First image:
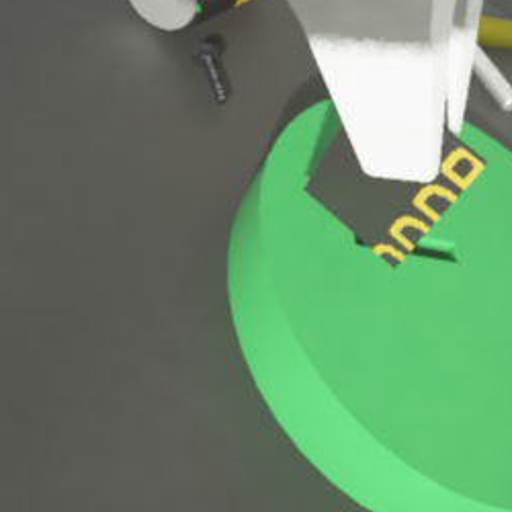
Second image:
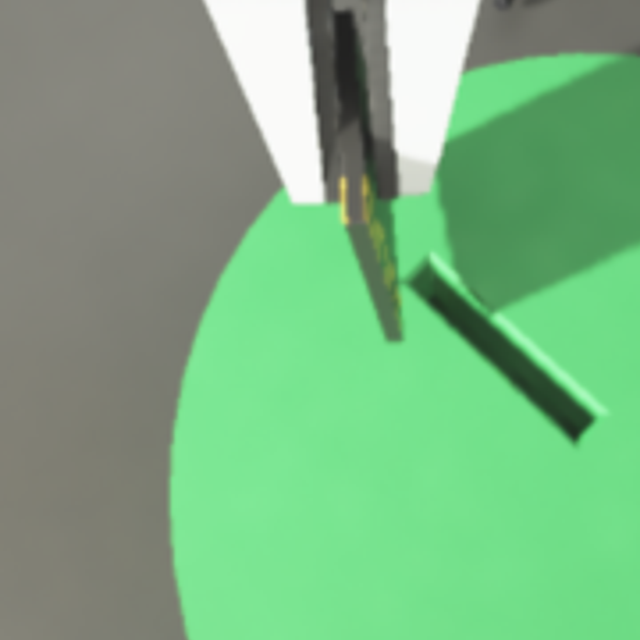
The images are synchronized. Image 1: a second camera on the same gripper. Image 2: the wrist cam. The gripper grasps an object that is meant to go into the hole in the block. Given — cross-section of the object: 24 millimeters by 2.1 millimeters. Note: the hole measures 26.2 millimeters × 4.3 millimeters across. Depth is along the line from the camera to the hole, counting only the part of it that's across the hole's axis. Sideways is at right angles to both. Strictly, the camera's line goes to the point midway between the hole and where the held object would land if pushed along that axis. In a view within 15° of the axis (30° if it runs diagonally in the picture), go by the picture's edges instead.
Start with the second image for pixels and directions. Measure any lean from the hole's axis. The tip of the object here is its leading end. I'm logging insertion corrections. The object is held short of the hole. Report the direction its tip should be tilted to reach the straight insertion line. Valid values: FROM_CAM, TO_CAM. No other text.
FROM_CAM
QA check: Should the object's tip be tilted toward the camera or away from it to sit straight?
The tip should be tilted 2° away from the camera.
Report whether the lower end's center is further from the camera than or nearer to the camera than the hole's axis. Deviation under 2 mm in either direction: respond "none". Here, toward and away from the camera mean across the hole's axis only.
further
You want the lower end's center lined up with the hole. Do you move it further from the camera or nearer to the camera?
nearer
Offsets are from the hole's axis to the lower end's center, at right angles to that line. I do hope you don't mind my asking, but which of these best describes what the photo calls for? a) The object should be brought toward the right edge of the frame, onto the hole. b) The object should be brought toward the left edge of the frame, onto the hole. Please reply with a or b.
a
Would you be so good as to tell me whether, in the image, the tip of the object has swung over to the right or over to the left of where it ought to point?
It has swung 3° over to the right.
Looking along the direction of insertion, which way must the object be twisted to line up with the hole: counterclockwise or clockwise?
counterclockwise
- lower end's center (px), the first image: [350, 226]
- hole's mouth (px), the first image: [408, 244]
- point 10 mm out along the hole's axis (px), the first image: [433, 217]
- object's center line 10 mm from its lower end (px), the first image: [372, 196]
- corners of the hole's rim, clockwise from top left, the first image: [354, 225], [454, 245], [458, 261], [357, 243]
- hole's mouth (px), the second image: [499, 344]
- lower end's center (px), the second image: [388, 246]
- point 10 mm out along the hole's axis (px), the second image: [502, 316]
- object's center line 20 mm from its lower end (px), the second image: [365, 168]
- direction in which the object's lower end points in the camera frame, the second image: [0.17, 0.56, 0.81]
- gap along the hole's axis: 4 mm
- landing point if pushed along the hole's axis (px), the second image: [390, 258]
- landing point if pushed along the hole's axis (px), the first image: [341, 237]
